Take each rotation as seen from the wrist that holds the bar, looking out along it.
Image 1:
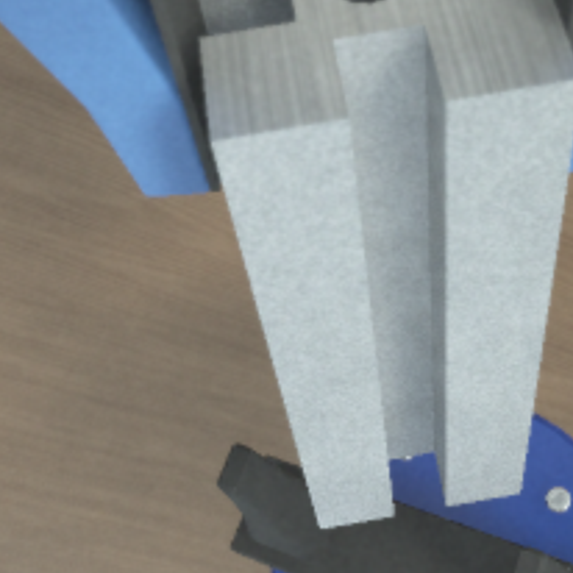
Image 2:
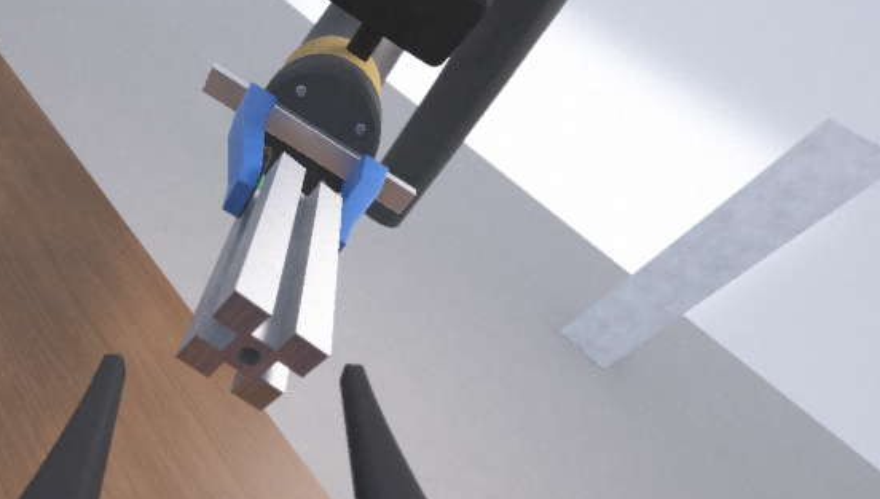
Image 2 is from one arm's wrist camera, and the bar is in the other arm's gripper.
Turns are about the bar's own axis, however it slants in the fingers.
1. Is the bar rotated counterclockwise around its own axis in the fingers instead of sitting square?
yes
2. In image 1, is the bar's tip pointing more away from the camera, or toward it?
away
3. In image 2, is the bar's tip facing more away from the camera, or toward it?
toward
